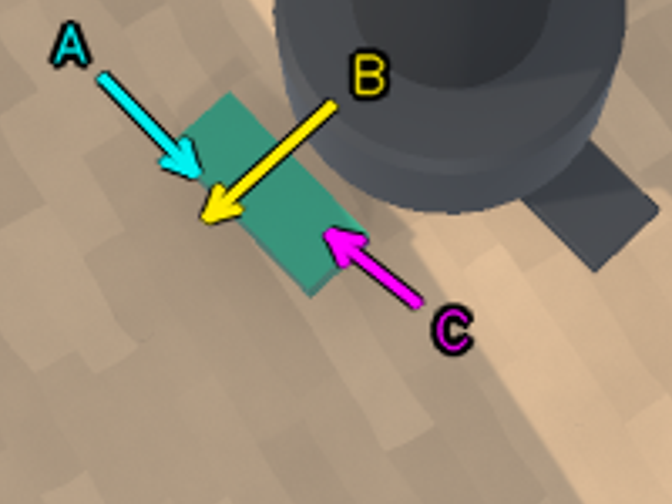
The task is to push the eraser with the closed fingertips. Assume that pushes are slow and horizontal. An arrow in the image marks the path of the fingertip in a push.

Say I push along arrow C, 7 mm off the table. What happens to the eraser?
It slides along with almost no turn.
